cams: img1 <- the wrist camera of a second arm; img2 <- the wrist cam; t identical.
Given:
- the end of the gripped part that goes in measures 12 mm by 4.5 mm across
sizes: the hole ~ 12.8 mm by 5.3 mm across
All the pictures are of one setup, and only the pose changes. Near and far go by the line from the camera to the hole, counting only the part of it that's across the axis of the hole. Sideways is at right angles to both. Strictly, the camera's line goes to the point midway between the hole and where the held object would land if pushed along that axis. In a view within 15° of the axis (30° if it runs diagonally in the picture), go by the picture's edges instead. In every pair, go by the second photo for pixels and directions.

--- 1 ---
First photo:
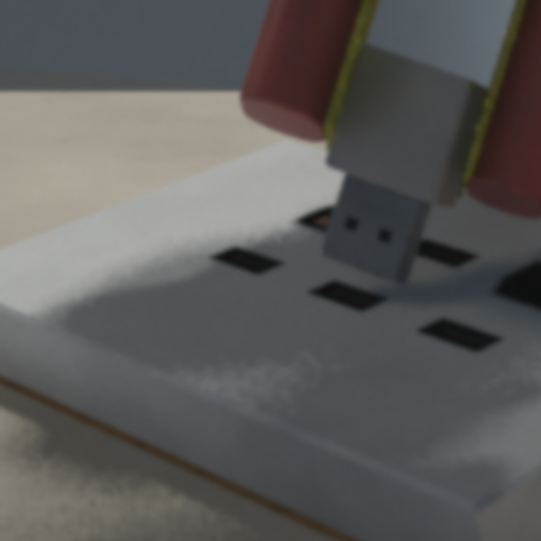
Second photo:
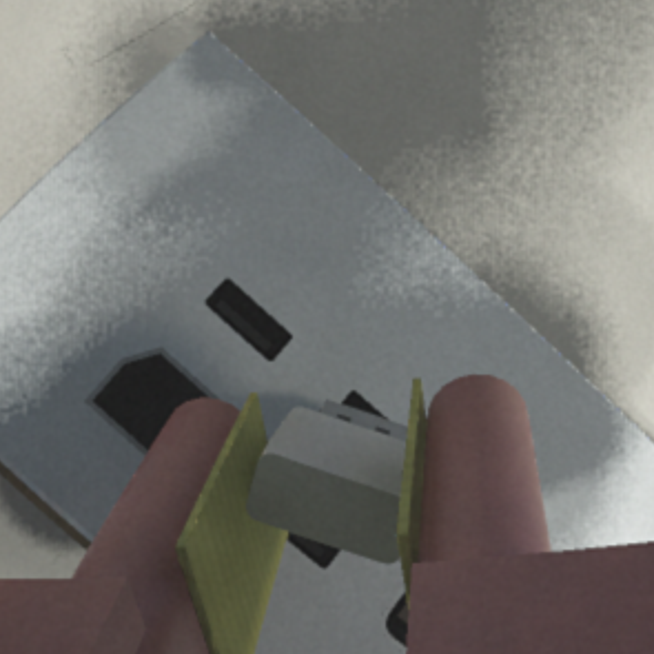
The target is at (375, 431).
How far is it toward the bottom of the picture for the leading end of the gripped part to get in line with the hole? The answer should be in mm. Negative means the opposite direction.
+1.1
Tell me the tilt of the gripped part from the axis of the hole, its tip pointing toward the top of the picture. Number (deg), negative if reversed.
+13
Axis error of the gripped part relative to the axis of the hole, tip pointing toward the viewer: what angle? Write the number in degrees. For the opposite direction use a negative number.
-31
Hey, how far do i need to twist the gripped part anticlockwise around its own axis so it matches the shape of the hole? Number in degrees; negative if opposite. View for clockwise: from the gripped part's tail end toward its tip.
-23
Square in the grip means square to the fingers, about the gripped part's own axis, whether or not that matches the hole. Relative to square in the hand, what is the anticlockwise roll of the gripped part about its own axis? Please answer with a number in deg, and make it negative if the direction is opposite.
-24
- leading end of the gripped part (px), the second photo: (363, 427)
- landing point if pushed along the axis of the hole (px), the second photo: (355, 430)
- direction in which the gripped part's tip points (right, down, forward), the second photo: [-0.01, -0.22, 0.98]

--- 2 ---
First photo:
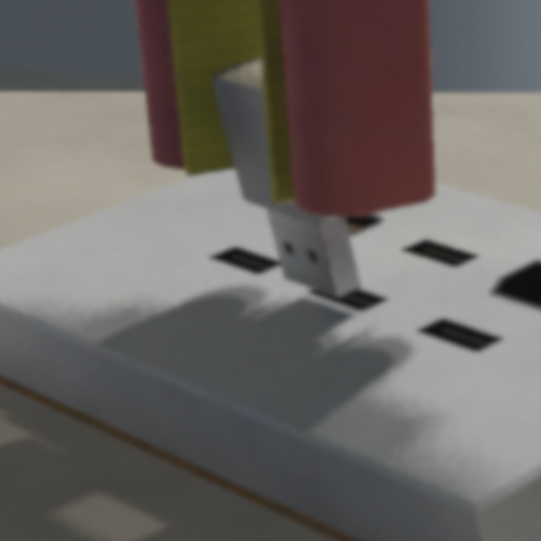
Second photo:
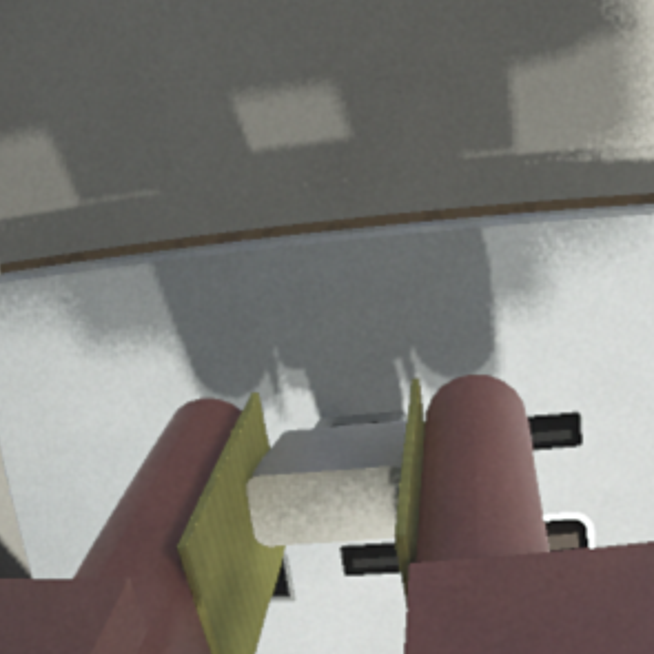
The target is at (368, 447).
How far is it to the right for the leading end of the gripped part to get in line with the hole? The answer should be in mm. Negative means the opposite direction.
+1.5
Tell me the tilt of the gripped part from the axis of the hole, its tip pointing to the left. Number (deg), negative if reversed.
0
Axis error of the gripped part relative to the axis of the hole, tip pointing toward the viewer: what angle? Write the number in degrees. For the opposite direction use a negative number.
-1
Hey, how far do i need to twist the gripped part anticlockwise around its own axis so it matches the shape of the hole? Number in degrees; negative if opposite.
0
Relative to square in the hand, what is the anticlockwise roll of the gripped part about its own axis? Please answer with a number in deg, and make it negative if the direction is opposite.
0
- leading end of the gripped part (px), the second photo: (363, 429)
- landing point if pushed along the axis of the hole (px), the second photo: (366, 423)
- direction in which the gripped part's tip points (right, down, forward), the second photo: [-0.01, -0.20, 0.98]

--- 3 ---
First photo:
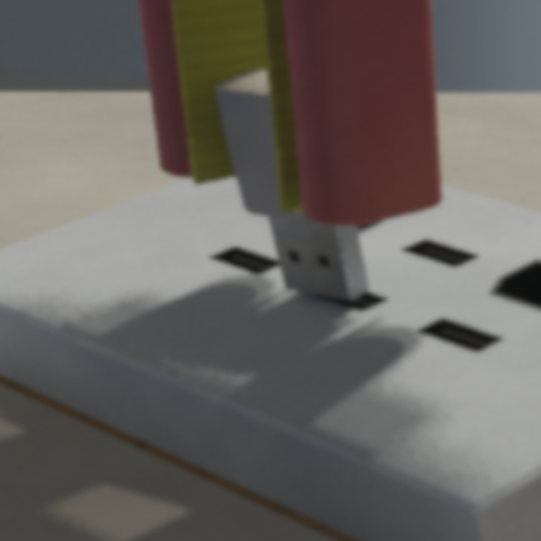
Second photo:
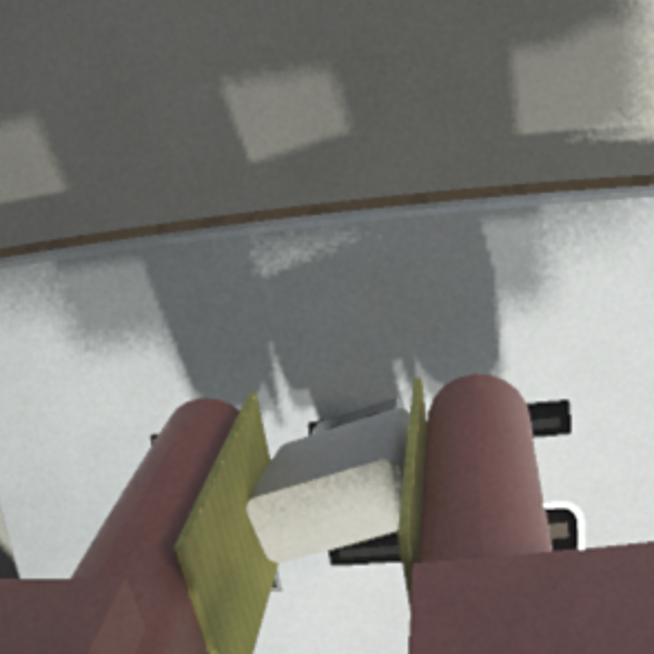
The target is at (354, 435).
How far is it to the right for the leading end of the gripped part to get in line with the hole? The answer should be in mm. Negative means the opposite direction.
-0.6
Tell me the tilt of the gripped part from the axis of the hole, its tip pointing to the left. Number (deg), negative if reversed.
0
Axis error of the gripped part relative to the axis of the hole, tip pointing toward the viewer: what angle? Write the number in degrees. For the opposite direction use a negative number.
0
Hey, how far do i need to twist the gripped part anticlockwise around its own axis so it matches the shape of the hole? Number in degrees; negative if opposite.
-13
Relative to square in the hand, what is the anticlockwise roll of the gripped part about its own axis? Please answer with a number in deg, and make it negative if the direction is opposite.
+13
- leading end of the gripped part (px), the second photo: (363, 424)
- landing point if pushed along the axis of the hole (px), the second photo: (364, 421)
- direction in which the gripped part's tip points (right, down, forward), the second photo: [-0.02, -0.24, 0.97]

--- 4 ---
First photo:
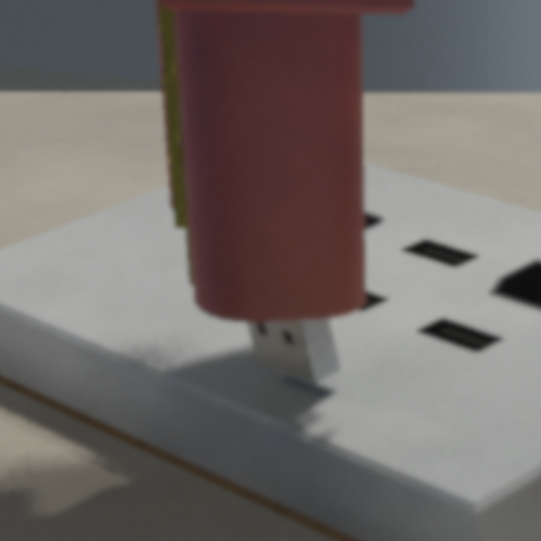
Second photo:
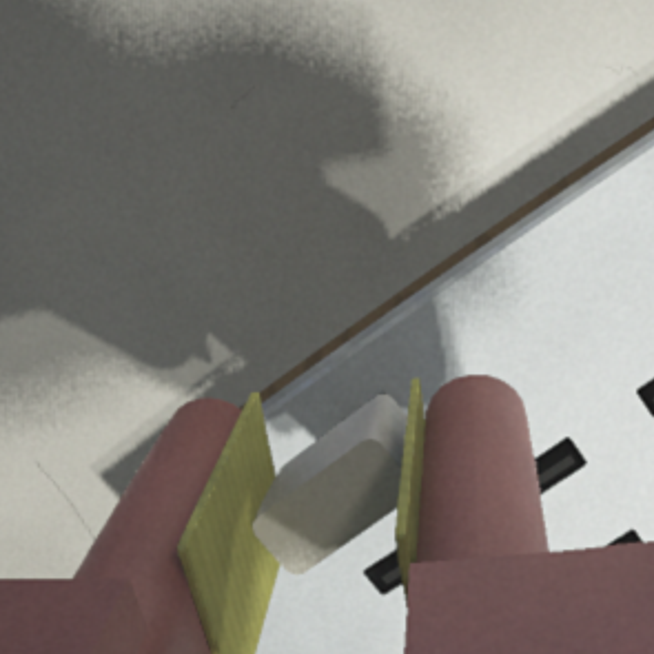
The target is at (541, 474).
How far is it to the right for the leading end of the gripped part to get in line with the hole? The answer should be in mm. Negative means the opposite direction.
+25.5
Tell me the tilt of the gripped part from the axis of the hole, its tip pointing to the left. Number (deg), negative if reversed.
+1
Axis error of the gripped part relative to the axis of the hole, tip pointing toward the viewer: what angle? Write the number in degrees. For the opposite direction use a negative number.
0
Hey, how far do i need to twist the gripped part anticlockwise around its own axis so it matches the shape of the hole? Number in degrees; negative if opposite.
-1
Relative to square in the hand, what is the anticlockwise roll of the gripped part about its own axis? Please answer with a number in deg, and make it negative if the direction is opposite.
+31
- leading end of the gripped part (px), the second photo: (358, 428)
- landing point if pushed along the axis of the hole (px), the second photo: (360, 423)
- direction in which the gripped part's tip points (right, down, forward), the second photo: [-0.04, -0.21, 0.98]

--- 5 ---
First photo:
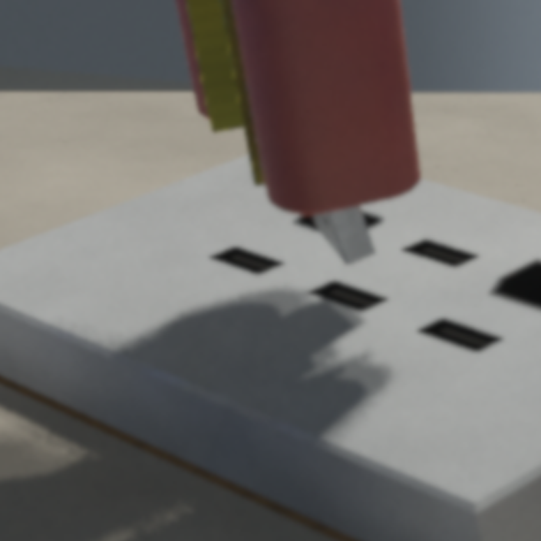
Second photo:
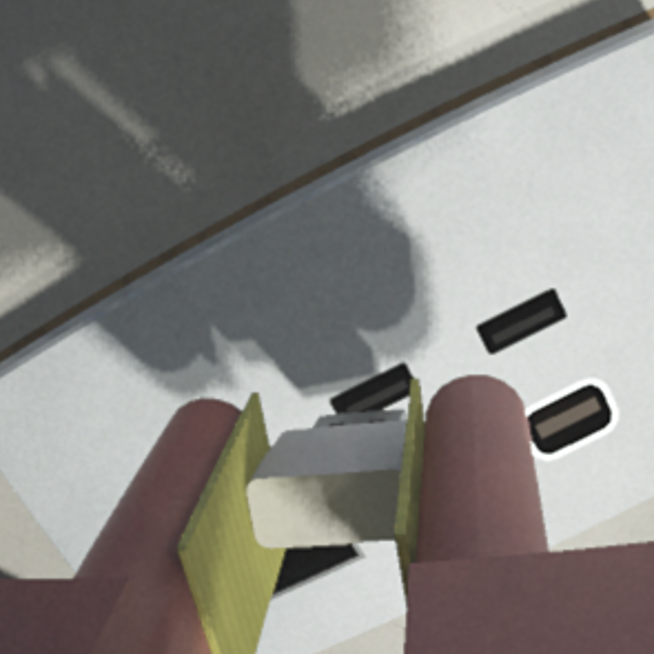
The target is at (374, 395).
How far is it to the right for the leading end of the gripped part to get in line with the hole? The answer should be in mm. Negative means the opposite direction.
+1.5
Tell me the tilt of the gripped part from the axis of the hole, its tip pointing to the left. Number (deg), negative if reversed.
-7
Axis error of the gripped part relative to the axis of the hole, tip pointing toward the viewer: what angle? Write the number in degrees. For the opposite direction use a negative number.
-7
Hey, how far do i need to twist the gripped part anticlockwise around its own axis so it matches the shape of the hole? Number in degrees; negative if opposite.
+21
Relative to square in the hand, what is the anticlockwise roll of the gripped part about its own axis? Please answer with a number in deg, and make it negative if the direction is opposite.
0
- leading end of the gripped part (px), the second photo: (363, 427)
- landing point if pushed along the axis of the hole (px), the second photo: (363, 403)
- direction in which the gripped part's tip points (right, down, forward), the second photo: [-0.01, -0.22, 0.98]

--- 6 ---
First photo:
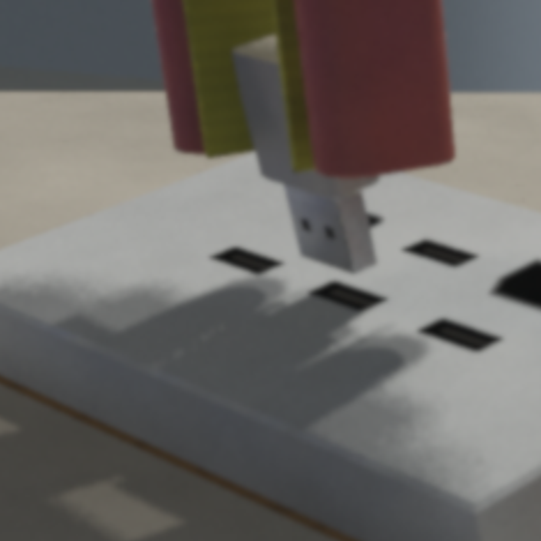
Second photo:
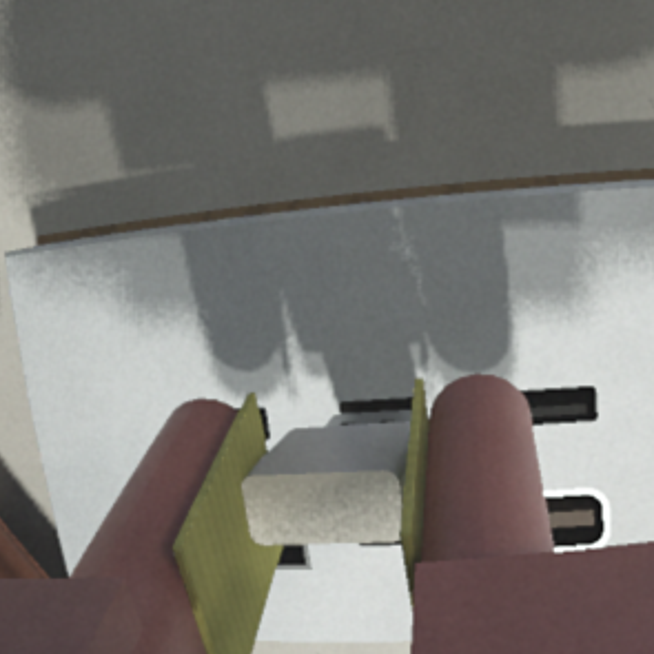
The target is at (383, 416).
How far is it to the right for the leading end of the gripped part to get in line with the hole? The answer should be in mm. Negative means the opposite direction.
-0.2
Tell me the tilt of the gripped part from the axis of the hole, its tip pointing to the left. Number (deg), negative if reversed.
0
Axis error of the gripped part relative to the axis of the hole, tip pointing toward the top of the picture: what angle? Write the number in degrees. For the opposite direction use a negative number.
0
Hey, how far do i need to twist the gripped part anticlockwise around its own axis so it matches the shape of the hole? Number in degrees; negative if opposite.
0
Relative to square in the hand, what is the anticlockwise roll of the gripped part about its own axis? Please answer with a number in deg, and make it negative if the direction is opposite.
0
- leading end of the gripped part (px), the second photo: (377, 427)
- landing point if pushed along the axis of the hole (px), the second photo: (385, 416)
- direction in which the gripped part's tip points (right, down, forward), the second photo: [0.08, -0.22, 0.97]
